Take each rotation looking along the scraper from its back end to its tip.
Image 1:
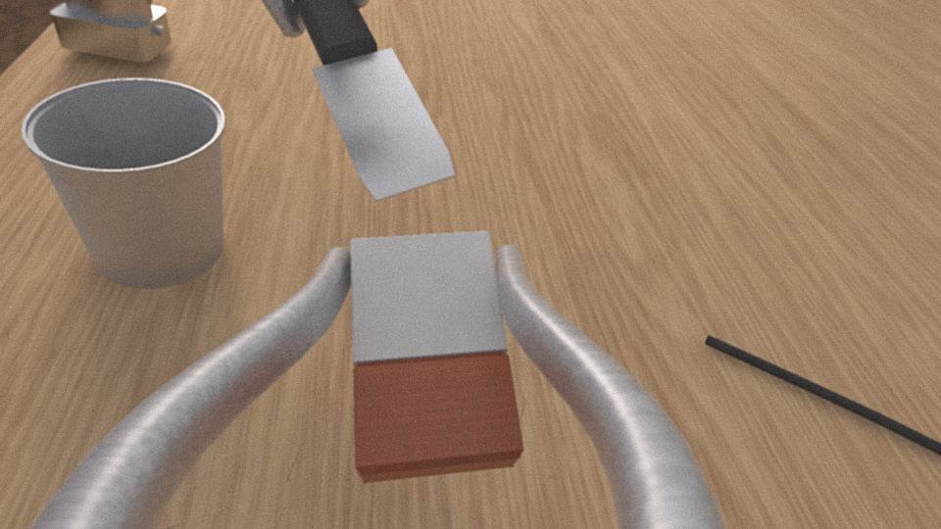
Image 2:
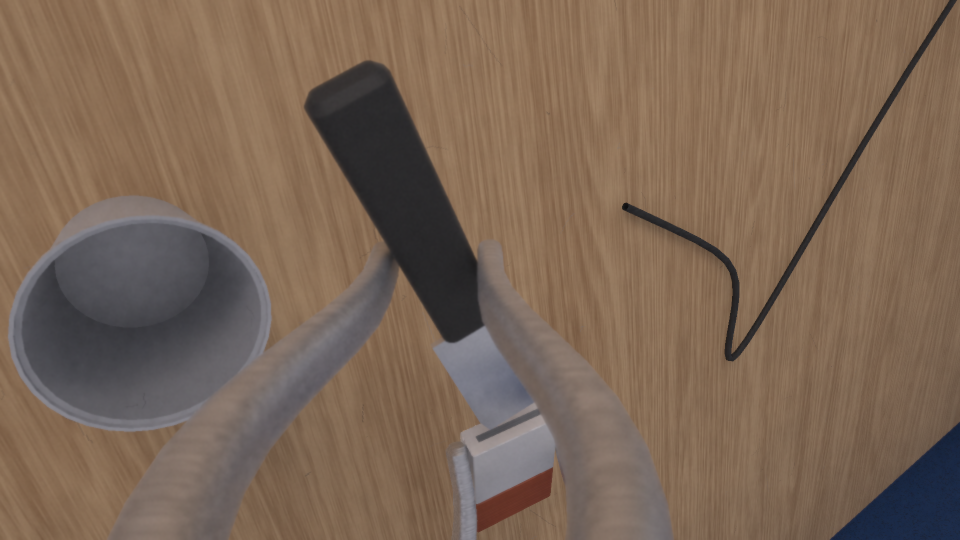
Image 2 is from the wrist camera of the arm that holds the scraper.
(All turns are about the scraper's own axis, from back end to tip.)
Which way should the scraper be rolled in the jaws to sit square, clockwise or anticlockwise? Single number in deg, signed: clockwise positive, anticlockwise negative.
25.8
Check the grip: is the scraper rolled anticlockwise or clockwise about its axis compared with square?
Anticlockwise
